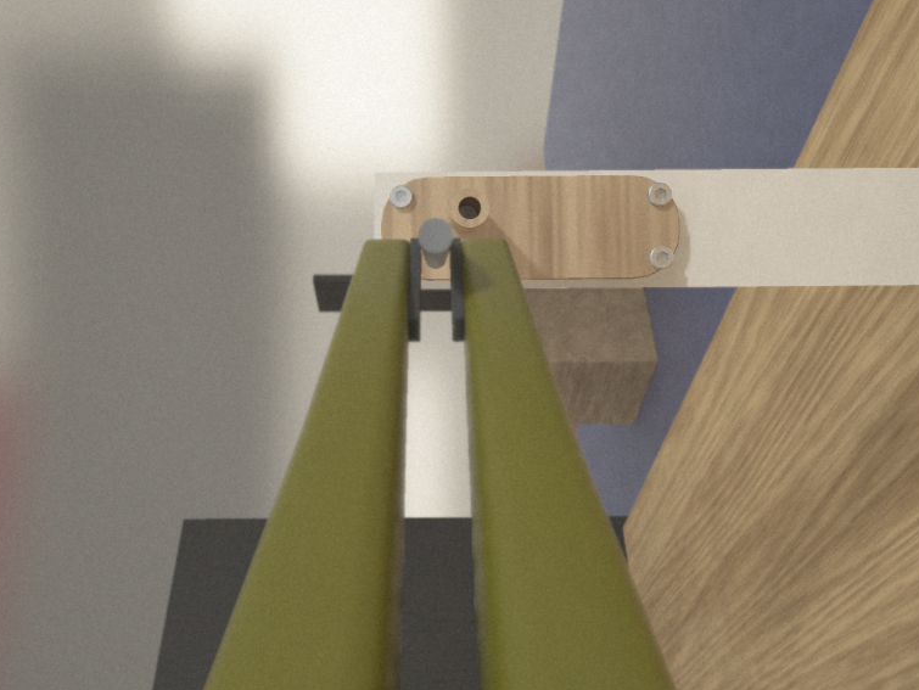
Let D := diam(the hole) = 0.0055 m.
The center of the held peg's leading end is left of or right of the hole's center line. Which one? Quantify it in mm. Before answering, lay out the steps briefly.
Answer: Leading end at (435, 258), hole at (469, 207)
Gap along the axis ≈ 40.2 mm
Pushed straight in, it lands at (435, 265)
Its miss has a component of 34.1 px left
Scale that way ≈ 4.2 px/mm
Offset = 34.1 / 4.2 = 8.1 mm
Answer: 8.1 mm left
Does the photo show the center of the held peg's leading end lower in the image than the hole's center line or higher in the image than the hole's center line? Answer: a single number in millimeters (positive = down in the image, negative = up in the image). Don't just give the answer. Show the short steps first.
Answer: Leading end at (435, 258), hole at (469, 207)
Gap along the axis ≈ 40.2 mm
Pushed straight in, it lands at (435, 265)
Its miss has a component of 57.5 px down in the image
Scale that way ≈ 4.19 px/mm
Offset = 57.5 / 4.19 = 13.7 mm
Answer: +13.7
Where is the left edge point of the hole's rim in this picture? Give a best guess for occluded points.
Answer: (458, 207)
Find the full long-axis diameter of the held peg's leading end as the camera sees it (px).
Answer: 21
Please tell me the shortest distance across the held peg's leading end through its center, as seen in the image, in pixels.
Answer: 21
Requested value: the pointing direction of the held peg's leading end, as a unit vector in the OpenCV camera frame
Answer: [0.01, 0.06, 1.00]
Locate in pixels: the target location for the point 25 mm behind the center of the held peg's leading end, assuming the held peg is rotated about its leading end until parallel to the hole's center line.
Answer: (435, 251)
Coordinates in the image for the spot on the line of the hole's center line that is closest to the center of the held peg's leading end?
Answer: (478, 186)
